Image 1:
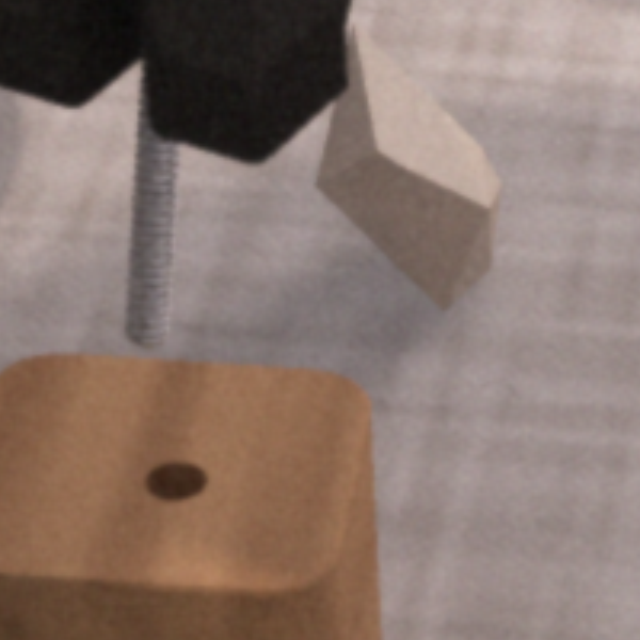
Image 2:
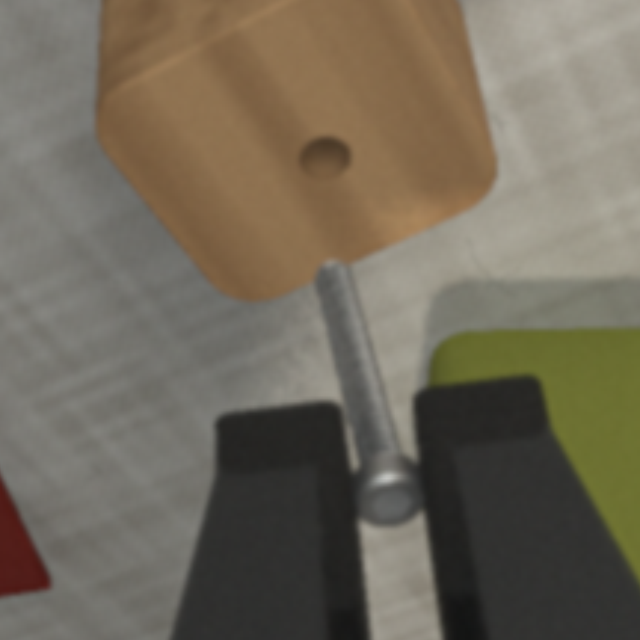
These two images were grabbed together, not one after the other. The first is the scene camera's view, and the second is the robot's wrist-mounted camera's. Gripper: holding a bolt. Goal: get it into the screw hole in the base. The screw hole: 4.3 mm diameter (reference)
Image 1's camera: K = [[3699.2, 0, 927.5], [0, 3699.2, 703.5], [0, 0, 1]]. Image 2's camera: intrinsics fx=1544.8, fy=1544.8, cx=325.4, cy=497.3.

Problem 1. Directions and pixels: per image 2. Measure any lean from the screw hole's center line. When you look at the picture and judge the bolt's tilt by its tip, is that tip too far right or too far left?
The tip is too far left.
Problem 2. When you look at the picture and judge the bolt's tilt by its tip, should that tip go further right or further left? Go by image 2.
The tip should go further right.
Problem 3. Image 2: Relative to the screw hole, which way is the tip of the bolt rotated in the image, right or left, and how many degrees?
Left, 5 degrees
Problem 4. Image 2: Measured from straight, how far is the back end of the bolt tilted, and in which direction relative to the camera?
6°, toward the camera
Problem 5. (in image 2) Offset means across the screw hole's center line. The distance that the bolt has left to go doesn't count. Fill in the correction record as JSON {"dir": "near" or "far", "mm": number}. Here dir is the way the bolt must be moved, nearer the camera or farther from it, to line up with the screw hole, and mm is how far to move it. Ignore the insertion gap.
{"dir": "near", "mm": 1.2}
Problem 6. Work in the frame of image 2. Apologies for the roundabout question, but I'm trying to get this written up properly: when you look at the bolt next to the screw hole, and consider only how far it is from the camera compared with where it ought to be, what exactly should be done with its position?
Move it closer to the camera
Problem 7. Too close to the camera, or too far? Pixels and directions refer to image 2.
Too far.
